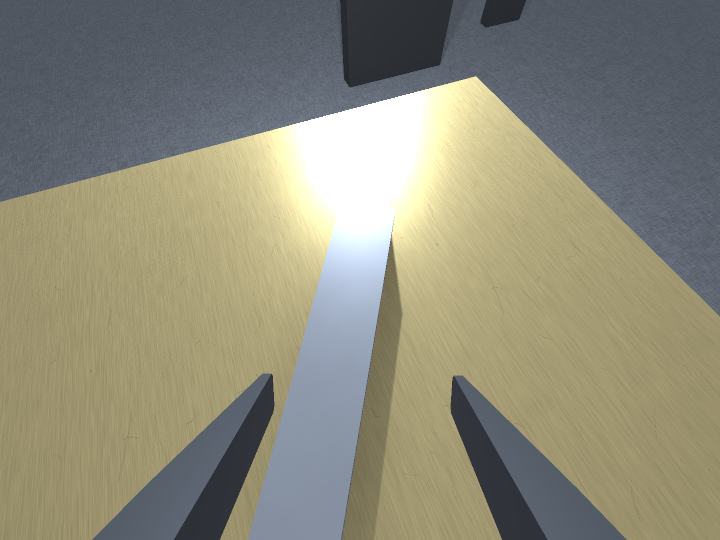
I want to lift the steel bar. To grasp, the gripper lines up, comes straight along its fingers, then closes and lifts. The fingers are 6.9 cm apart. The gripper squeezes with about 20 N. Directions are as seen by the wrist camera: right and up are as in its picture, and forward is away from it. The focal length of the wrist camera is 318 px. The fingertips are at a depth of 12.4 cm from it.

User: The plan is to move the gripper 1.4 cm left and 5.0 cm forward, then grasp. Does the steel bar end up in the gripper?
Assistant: No

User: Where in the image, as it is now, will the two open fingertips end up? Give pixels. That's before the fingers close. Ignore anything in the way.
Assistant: (272, 355) and (399, 357)

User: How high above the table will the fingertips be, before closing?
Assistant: 3.2 cm

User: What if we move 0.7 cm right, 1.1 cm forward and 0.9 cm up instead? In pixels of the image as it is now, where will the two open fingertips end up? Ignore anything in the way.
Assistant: (296, 358) and (459, 360)
